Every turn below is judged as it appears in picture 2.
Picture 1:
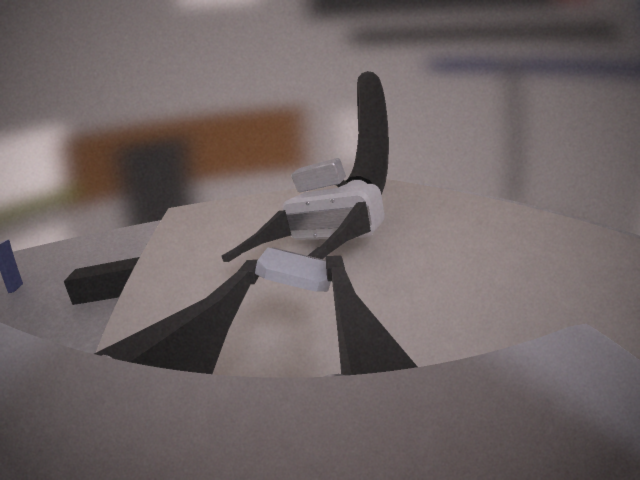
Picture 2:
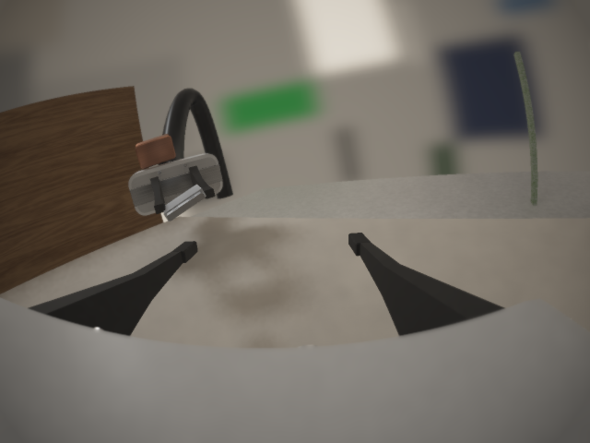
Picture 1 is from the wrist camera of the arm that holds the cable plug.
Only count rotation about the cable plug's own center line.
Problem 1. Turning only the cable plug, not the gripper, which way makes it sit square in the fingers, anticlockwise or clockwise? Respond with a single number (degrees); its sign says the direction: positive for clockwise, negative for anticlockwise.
17
